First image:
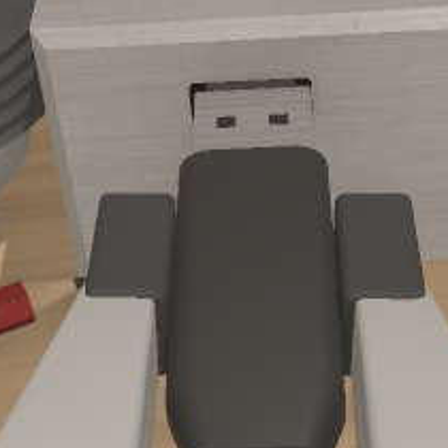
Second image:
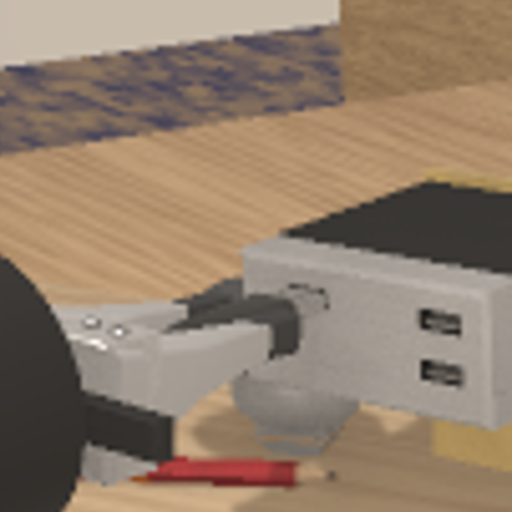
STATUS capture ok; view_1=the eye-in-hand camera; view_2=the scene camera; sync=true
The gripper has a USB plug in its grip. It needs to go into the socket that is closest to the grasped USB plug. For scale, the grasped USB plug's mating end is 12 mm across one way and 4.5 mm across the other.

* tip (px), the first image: (253, 105)
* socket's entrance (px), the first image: (250, 101)
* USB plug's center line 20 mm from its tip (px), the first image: (254, 232)
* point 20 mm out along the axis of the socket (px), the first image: (250, 226)
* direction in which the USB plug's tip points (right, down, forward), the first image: [0.01, -0.68, 0.73]
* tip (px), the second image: (307, 298)
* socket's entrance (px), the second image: (308, 297)
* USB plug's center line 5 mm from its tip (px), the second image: (294, 303)
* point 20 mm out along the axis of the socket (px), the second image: (254, 317)
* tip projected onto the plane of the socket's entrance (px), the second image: (308, 297)
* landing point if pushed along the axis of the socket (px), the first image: (253, 101)
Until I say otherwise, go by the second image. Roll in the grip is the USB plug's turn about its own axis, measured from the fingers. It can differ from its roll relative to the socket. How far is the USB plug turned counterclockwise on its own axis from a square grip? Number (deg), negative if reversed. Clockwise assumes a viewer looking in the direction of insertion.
+3.4
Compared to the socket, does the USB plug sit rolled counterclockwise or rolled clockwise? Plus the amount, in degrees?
0.0°
